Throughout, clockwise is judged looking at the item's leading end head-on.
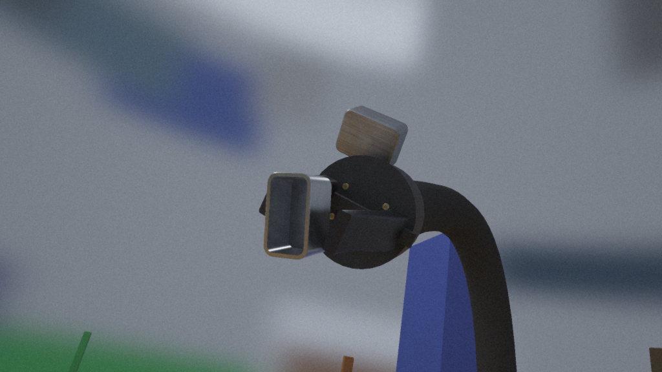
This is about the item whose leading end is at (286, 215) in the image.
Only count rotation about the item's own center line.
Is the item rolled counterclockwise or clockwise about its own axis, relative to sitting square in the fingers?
counterclockwise
